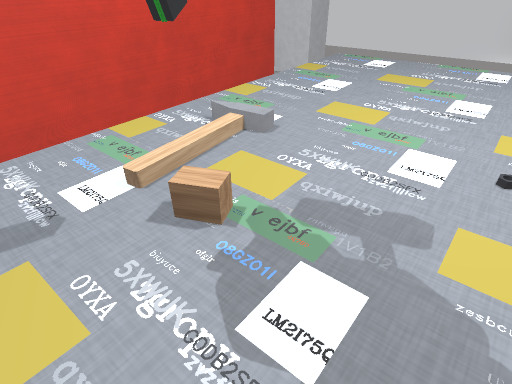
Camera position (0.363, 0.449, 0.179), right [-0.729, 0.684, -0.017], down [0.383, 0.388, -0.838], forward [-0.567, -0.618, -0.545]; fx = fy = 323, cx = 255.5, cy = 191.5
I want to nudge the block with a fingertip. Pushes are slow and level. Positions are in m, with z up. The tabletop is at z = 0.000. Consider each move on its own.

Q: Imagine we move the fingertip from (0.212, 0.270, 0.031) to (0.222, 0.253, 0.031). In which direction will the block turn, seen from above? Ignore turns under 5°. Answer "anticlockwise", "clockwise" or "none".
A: none

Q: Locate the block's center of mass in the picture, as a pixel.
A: (202, 194)

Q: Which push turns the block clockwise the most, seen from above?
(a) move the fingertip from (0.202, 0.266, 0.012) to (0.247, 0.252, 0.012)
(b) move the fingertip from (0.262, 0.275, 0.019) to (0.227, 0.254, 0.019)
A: (a)
